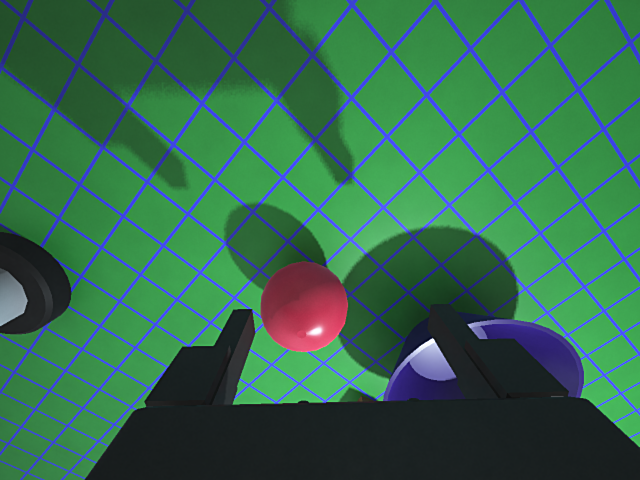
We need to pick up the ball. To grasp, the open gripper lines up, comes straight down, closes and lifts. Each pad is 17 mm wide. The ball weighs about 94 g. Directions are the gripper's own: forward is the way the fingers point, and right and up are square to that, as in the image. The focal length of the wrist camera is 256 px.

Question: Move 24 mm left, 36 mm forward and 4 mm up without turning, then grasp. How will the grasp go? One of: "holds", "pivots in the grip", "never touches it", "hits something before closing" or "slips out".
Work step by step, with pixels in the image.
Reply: Open fingertips: (232, 283) and (373, 280)
Their height above the table: 43 mm
Way in: clear.
The fingers overlap it by 19 mm from their tips.
They meet a corner or a slope.
That's too steep for friction to hold.
Answer: slips out

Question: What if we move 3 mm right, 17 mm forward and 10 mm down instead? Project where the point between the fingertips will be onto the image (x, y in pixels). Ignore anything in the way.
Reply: (343, 313)

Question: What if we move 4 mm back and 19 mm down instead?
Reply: (341, 349)

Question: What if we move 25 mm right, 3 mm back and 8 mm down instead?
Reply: (384, 331)
